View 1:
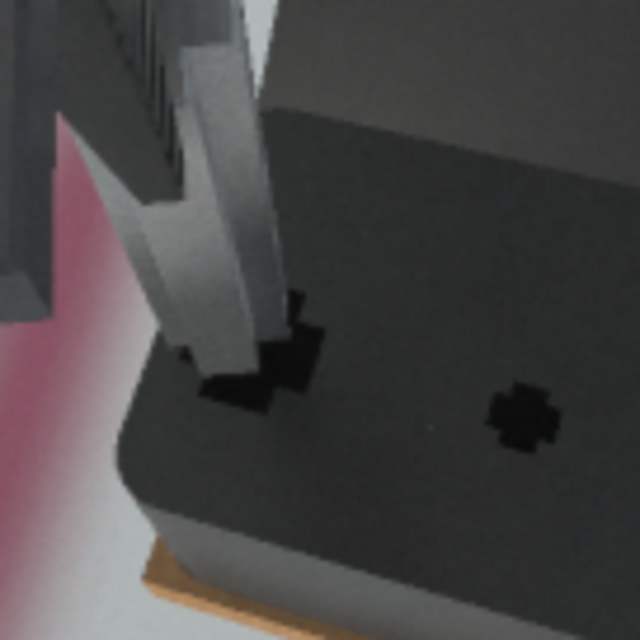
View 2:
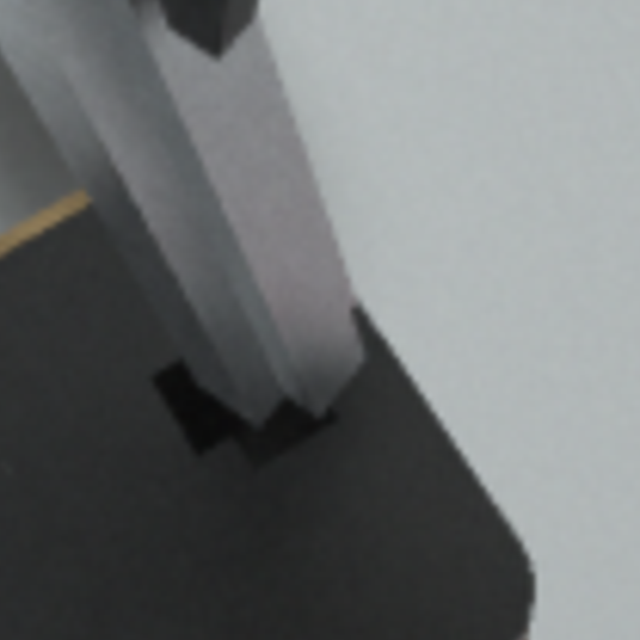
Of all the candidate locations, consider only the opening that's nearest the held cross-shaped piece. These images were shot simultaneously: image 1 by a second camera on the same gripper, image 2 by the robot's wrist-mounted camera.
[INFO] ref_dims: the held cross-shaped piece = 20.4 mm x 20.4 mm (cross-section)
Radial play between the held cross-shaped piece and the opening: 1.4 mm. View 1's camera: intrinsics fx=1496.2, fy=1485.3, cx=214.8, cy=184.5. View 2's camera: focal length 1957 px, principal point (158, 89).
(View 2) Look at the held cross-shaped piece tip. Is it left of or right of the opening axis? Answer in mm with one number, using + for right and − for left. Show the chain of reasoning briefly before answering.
Tip at (279, 345), opening at (250, 370)
Gap along the axis ≈ 7.0 mm
Pushed straight in, it lands at (283, 362)
Its miss has a component of 34.1 px right
Scale that way ≈ 7.72 px/mm
Offset = 34.1 / 7.72 = 4.4 mm
Answer: 4.4

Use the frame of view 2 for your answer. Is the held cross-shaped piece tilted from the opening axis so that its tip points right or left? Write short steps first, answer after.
Tip at (279, 345)
50 mm back along its center line: (202, 177)
If it were straight, that would be at (245, 187)
The difference has a component of 39.5 px left
At about 9.62 px/mm, that's 39.5 / 9.62 = 4.1 mm
Its tail end leans asin(4.1 / 50) = 5° that way, so its tip points right
Answer: Right

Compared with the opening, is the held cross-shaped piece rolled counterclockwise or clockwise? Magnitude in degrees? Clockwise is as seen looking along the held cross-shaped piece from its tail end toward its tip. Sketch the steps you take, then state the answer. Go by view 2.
Across its tip, its midline runs from (234, 403) to (324, 288)
Matched to the opening, that would run from (216, 384) to (342, 305)
So it's rolled about 21° counterclockwise
Answer: Counterclockwise, 21 deg

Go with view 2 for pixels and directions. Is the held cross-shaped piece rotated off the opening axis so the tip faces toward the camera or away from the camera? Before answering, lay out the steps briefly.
If it were straight, the held cross-shaped piece would be seen about 19° from end-on
It's seen about 22° from end-on
Its tail end leans 22 - 19 = 3° away from the camera, so its tip points toward the camera
Answer: Toward

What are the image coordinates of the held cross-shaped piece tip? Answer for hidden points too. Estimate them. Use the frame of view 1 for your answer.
(227, 316)

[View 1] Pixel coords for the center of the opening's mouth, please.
(252, 344)

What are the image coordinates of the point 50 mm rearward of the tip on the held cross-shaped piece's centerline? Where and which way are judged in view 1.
(198, 215)

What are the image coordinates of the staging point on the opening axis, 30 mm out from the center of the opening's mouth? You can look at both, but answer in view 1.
(232, 277)

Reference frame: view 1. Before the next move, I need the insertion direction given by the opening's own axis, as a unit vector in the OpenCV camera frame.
[0.13, 0.44, 0.89]

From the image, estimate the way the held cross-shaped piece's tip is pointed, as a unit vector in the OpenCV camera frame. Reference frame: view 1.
[0.09, 0.36, 0.93]

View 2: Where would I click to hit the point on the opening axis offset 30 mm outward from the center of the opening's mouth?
(228, 289)

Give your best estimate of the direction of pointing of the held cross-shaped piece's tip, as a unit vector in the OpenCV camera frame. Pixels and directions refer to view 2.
[0.21, 0.46, 0.86]

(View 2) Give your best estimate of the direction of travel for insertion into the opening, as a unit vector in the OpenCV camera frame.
[0.13, 0.44, 0.89]

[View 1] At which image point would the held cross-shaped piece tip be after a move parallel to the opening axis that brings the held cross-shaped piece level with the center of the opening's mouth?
(232, 331)

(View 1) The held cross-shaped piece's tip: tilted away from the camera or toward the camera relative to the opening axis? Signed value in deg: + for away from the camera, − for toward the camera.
5

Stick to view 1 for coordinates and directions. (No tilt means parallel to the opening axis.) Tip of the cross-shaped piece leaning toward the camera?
No
